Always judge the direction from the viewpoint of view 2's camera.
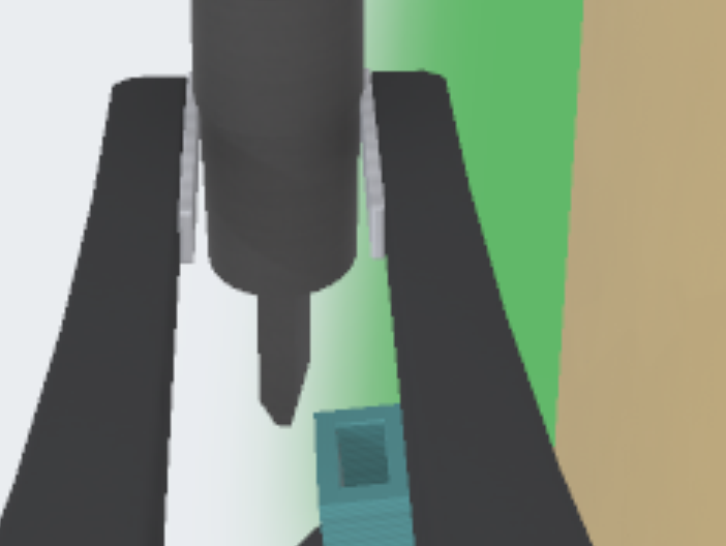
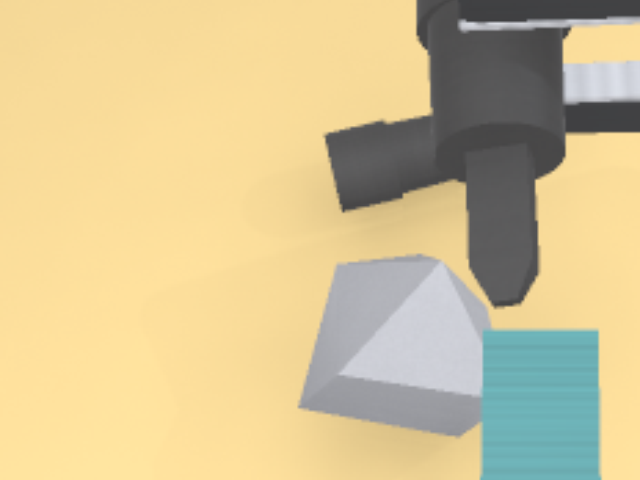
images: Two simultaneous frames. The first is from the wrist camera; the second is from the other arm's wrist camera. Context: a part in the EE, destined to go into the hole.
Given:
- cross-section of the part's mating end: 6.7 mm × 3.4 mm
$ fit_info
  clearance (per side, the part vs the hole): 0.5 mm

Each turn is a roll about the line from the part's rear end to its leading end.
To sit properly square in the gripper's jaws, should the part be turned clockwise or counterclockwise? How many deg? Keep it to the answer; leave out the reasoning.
12.3° clockwise
